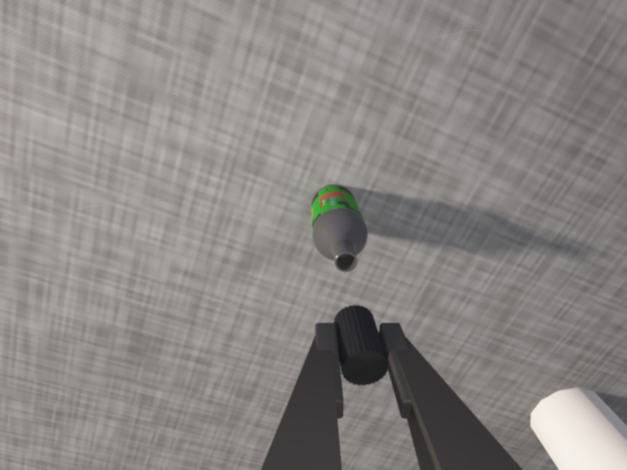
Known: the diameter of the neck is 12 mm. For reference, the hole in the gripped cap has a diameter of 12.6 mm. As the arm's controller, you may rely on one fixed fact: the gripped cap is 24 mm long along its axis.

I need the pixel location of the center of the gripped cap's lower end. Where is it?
x=353, y=321
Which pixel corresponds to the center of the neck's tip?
x=346, y=262
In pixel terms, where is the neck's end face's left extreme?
x=334, y=264
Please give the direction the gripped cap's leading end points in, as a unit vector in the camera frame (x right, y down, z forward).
[-0.06, -0.45, 0.89]
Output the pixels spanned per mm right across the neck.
1.9
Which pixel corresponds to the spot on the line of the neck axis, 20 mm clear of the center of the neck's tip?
x=350, y=281
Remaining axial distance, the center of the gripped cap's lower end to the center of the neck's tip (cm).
4.53 cm
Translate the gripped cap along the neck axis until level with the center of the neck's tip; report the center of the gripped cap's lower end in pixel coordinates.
x=342, y=267
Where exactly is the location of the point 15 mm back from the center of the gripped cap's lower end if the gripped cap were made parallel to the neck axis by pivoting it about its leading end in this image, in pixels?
x=358, y=346
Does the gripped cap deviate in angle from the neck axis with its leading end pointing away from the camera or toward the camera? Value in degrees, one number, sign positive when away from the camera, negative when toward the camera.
-4
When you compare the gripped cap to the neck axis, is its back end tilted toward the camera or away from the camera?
away
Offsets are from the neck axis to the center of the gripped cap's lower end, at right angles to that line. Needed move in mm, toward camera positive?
2.8 mm
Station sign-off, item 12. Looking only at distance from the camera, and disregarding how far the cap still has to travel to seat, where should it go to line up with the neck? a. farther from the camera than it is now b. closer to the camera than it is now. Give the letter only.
b
